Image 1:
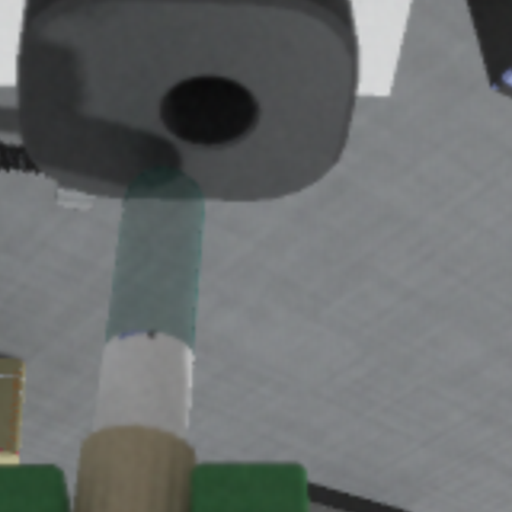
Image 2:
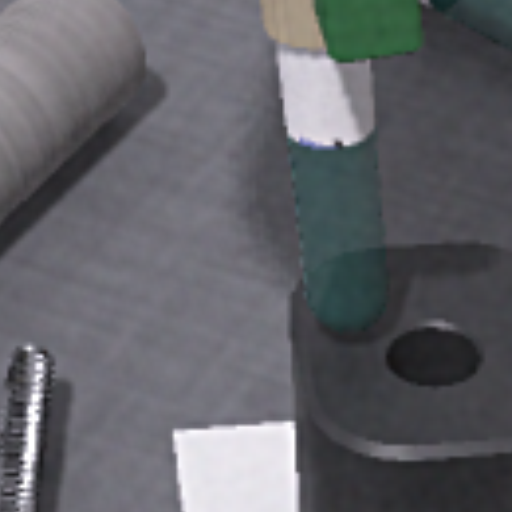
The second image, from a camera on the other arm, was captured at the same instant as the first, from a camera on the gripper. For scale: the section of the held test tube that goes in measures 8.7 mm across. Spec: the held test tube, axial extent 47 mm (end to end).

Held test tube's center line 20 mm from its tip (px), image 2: [333, 154]

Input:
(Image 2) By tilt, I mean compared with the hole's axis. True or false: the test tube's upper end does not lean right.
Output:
true

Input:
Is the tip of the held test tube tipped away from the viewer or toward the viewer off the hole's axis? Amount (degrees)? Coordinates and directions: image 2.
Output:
4.0 deg toward

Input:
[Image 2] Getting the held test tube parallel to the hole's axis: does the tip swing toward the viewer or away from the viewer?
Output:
Away
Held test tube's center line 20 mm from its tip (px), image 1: [151, 329]
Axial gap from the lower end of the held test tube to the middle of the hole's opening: 1.4 mm
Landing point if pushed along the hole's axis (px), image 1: [167, 168]
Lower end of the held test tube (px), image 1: [167, 177]
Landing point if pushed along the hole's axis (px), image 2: [350, 335]
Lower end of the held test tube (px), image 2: [350, 325]

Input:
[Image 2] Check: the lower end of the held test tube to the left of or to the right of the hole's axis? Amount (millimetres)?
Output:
8.7 mm left
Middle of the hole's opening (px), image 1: [207, 114]
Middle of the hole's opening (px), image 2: [433, 353]
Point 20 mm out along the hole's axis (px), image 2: [435, 192]

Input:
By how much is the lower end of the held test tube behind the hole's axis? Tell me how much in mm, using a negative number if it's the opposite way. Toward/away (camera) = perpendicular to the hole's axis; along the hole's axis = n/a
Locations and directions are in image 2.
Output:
2.7

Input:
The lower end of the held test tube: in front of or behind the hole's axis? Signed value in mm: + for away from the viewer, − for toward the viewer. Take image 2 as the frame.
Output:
2.7

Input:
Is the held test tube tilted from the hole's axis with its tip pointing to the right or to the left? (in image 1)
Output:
Right

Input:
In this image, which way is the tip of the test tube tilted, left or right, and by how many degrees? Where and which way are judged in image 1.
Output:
Right, 4.7 degrees

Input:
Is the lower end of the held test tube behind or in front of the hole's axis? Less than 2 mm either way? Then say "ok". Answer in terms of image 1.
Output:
Behind

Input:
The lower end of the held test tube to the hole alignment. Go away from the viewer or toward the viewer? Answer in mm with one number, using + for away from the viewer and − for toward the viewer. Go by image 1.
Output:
-8.0
